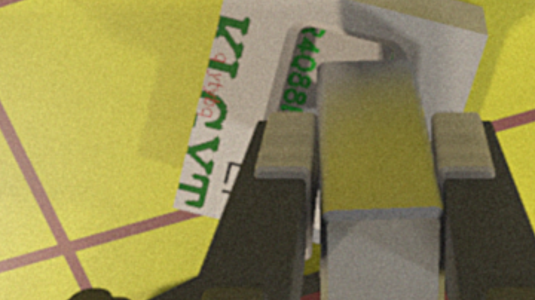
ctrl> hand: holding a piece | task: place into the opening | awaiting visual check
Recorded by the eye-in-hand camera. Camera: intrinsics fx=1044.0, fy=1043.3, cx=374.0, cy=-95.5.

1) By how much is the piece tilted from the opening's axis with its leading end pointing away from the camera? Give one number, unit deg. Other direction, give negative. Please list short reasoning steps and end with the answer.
If it were straight, the piece would be seen about 29° from end-on
It's seen about 31° from end-on
Its rear end leans 31 - 29 = 2° further from the camera, so its leading end points nearer to the camera
Final answer: -2
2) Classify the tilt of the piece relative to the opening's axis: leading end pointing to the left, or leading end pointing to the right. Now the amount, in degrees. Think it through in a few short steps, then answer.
Leading end at [365, 113]
30 mm back along its center line: [377, 221]
If it were straight, that would be at [358, 216]
The difference has a component of 19.3 px to the right
At about 6.98 px/mm, that's 19.3 / 6.98 = 2.8 mm
Its rear end leans asin(2.8 / 30) = 5° that way, so its leading end points to the left
Final answer: Left, 5°
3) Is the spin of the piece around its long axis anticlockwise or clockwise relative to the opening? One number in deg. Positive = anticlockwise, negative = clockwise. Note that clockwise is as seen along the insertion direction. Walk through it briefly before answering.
Across its leading end, its midline runs from [322, 114] to [408, 112]
Matched to the opening, that would run from [324, 105] to [406, 121]
So it's rolled about 15° anticlockwise
Final answer: 15
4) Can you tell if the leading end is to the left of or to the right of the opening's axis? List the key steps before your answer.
Leading end at [365, 113], opening at [332, 97]
Gap along the axis ≈ 3.2 mm
Pushed straight in, it lands at [366, 104]
Its miss has a component of 33.9 px to the right
Scale that way ≈ 5.77 px/mm
Offset = 33.9 / 5.77 = 5.9 mm
Final answer: Right
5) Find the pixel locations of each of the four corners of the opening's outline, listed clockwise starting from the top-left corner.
[299, 28], [398, 53], [364, 163], [269, 139]
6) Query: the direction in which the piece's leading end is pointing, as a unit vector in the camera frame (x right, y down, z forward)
[-0.06, -0.33, 0.94]
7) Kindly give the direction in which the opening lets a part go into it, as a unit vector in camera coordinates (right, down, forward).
[0.03, -0.30, 0.95]
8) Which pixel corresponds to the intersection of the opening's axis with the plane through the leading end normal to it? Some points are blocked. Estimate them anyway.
[331, 106]
